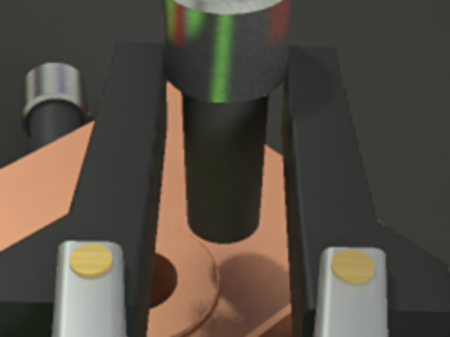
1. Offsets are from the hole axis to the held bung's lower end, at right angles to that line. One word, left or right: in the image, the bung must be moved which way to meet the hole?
left
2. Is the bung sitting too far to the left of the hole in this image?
No
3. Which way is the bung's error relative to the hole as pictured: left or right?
Right
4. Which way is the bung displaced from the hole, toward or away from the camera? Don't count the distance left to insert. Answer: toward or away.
away
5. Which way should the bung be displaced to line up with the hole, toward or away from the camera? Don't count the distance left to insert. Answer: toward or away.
toward
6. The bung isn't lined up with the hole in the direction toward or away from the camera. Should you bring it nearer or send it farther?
Nearer
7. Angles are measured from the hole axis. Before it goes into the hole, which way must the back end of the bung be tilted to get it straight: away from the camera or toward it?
The back end must be tilted 2° toward the camera.
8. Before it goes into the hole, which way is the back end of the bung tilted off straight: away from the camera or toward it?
The back end is tilted 2° away from the camera.
